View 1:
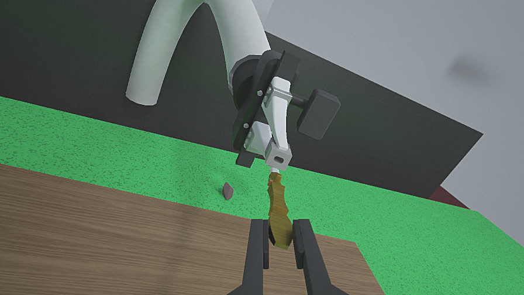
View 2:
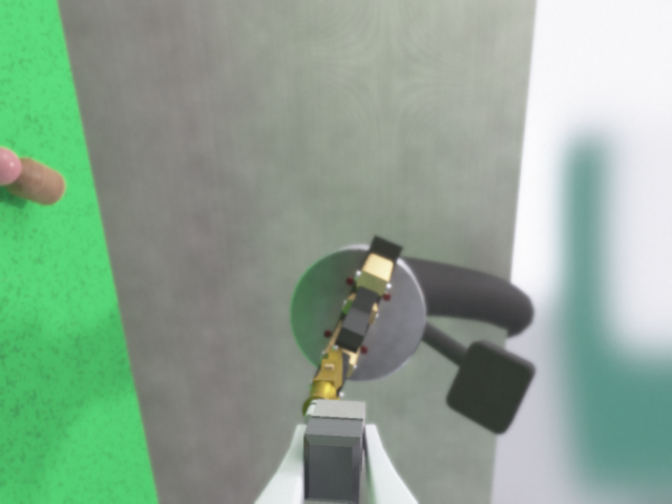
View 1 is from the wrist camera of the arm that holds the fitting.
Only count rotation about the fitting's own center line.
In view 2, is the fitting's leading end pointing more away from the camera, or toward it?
Toward
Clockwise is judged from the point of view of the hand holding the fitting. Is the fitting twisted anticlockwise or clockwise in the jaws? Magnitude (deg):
Clockwise, 22 degrees
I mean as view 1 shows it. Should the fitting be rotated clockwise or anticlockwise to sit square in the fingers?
Anticlockwise
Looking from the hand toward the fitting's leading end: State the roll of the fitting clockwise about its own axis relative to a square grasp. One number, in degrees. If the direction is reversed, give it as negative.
+22
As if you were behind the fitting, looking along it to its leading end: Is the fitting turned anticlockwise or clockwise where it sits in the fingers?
Clockwise
